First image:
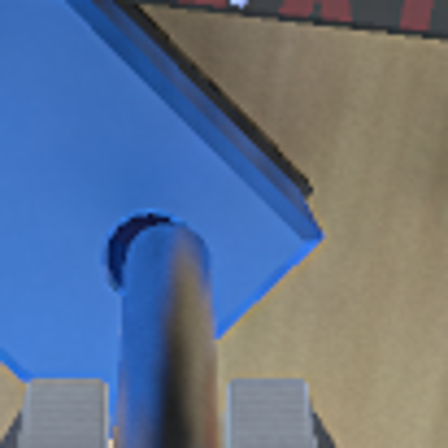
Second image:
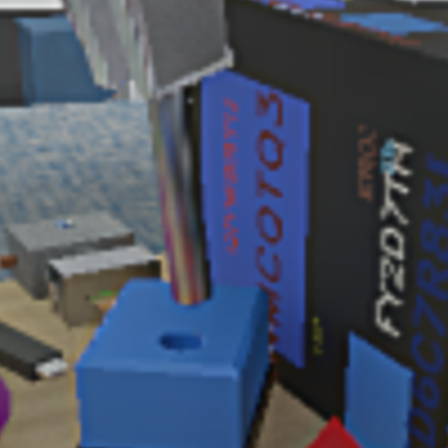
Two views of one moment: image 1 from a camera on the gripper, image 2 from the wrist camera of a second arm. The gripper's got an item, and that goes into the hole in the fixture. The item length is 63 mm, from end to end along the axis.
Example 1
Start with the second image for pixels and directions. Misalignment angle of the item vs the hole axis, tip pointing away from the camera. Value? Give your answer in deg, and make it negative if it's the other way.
-1
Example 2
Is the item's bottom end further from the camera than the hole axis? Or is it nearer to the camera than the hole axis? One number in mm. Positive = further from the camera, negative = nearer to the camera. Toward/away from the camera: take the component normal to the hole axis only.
0.2
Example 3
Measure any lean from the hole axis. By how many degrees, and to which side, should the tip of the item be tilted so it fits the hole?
5° to the left
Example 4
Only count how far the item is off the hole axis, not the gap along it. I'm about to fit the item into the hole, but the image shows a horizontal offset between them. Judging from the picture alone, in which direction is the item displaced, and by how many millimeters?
Right, 3.0 mm.
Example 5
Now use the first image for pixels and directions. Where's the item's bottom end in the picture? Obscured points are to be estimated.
(168, 259)
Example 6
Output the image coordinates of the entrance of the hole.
(149, 257)
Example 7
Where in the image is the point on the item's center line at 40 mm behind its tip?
(167, 418)
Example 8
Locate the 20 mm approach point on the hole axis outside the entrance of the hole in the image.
(160, 313)
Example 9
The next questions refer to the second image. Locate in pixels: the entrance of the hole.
(181, 340)
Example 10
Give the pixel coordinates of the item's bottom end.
(193, 302)
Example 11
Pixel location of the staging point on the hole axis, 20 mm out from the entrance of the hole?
(178, 258)
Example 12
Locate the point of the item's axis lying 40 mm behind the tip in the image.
(171, 125)
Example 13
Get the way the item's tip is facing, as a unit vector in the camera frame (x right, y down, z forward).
[0.05, 0.87, 0.48]
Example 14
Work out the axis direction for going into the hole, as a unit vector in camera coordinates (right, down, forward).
[-0.04, 0.87, 0.49]
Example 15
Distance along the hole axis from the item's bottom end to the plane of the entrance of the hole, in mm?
9.3 mm
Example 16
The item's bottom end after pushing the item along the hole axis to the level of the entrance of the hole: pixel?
(194, 339)
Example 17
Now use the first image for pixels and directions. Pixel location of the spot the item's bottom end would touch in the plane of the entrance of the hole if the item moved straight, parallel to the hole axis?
(162, 235)
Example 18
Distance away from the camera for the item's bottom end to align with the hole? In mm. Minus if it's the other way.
2.2
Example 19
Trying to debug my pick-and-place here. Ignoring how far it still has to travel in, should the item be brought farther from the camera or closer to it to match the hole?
Farther
